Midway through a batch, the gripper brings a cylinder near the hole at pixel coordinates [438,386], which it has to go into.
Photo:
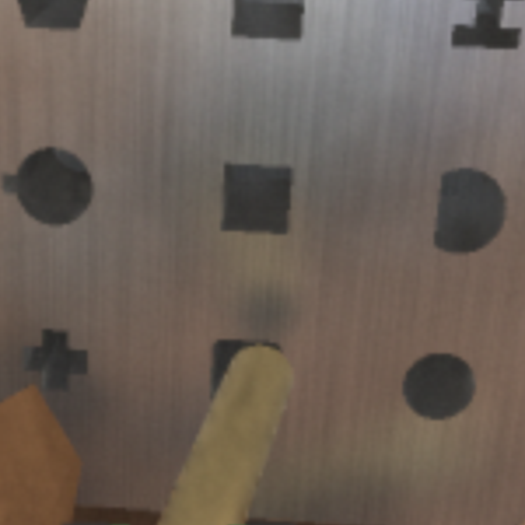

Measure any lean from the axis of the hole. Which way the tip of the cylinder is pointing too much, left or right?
It points too much to the right.
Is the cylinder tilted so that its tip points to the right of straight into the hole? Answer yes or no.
yes
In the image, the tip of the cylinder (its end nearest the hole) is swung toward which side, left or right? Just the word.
right
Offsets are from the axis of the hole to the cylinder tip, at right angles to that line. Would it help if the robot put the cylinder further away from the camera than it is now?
Yes
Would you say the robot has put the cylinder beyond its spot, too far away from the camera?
No
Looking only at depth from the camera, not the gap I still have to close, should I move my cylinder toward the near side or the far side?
Toward the far side.
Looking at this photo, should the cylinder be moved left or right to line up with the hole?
It should be moved right.
